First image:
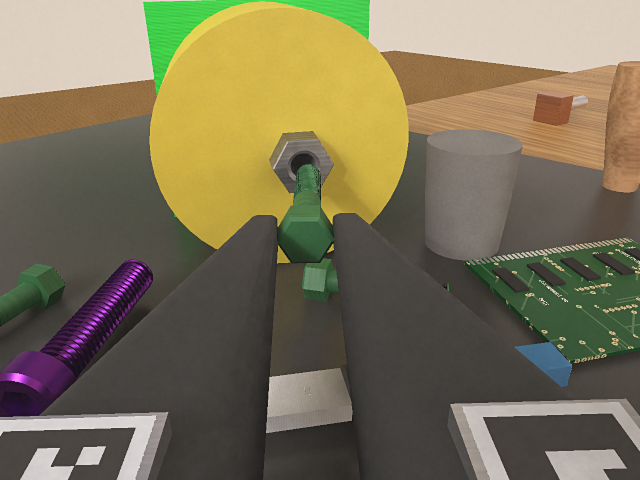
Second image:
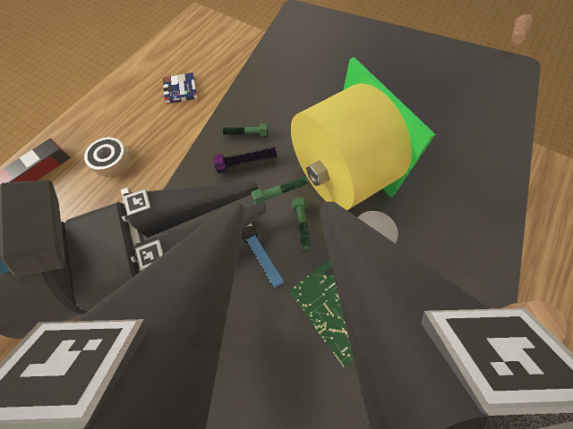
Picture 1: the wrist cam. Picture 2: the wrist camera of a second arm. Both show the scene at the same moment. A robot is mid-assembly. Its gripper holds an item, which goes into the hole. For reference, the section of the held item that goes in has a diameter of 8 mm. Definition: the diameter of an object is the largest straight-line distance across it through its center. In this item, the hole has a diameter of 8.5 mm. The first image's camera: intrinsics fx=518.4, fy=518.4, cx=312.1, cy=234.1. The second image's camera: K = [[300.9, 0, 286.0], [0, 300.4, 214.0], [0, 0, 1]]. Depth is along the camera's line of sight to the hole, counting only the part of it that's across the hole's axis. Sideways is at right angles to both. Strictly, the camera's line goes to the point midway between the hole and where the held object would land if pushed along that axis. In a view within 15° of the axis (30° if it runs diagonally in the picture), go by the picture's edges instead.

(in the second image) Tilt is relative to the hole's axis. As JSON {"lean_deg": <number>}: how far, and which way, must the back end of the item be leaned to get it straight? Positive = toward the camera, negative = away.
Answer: {"lean_deg": 5}
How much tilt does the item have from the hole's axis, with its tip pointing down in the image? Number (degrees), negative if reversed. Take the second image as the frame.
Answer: +10
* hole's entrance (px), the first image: (303, 166)
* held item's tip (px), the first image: (308, 175)
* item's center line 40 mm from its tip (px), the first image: (305, 229)
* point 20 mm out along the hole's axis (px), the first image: (315, 188)
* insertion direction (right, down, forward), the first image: [-0.19, -0.43, 0.88]
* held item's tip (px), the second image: (306, 180)
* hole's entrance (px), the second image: (312, 176)
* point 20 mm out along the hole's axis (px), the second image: (292, 187)
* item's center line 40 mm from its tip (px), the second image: (261, 196)
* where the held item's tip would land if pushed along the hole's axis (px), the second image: (312, 177)
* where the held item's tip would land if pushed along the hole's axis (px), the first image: (305, 169)
